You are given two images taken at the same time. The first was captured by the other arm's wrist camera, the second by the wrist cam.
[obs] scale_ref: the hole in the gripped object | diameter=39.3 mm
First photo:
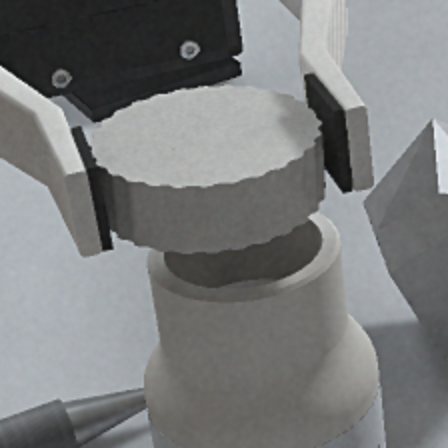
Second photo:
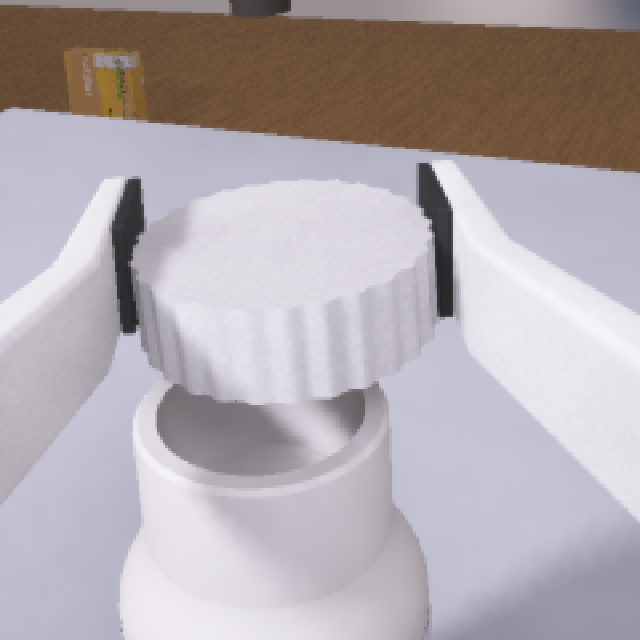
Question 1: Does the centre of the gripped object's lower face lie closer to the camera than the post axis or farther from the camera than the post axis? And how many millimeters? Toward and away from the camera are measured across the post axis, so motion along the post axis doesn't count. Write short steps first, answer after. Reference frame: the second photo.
The second photo: leading end at [289, 318], post at [260, 407]
The first photo: leading end at [211, 196], post at [242, 245]
Let g be the gap along the axis, d the offset away from the second photo's camera, and s the offset to the right in the second photo
s ≈ 5.2 mm
In the second photo it looks 12.1 mm out along the axis: 0.83 g + 0.55 d - 0.01 s = 12.1
In the first photo it looks 10.3 mm out along the axis: 0.87 g - 0.49 d - 0.11 s = 10.3
Solving: g = 13.5 mm, d = 1.7 mm
Answer: farther, 1.7 mm
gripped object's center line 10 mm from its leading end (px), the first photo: [206, 149]
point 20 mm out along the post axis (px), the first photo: [230, 156]
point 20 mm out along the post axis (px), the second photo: [251, 286]
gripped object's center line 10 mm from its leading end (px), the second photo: [282, 257]
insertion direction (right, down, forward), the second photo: [0.06, 0.96, 0.26]
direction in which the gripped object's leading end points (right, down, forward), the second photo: [0.10, 0.96, 0.26]
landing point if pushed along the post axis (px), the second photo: [294, 398]
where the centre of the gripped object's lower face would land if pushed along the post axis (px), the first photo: [219, 256]
